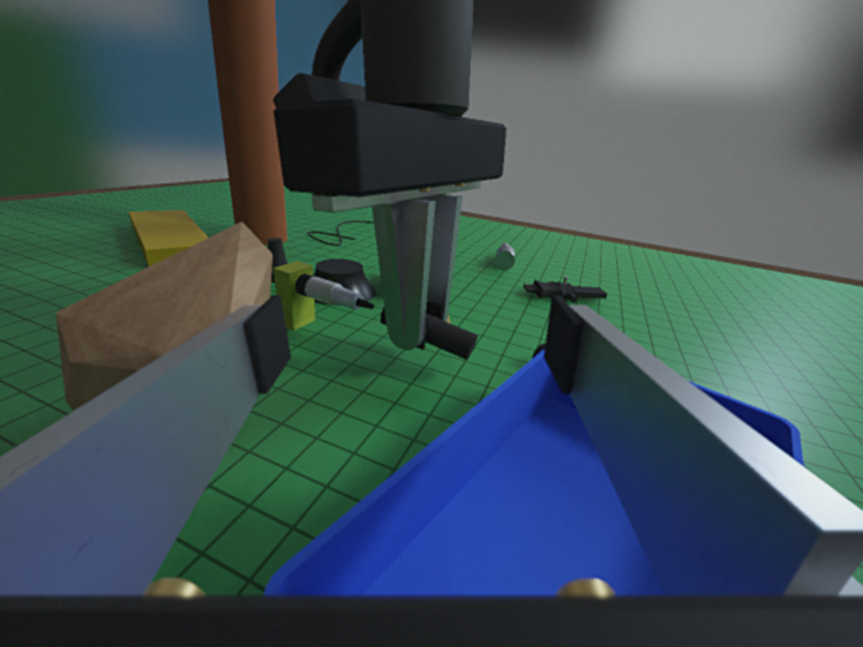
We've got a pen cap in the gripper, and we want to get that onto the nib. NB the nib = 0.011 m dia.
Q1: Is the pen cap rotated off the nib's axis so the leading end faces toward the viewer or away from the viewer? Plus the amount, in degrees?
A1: 8 deg toward
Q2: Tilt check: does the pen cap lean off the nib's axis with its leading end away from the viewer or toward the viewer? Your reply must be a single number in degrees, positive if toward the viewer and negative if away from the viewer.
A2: 8
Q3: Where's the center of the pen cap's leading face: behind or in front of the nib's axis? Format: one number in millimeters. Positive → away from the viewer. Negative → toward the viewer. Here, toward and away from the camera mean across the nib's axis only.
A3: 0.7
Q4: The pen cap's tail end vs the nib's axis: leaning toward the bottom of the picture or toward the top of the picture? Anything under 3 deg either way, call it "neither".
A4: Down
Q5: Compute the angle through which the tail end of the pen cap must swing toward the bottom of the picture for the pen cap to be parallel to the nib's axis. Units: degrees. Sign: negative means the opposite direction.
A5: -5
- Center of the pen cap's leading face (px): (386, 311)
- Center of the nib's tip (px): (373, 306)
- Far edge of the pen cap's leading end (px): (390, 312)
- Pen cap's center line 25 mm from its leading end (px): (425, 327)
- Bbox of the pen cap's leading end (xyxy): [379, 299, 393, 323]
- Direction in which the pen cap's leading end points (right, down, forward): [-0.90, -0.37, 0.24]
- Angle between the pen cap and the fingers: 104 deg
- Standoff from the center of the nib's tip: 9.1 mm
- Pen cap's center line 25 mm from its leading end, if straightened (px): (424, 323)
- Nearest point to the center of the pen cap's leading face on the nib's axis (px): (386, 311)
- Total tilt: 9 deg
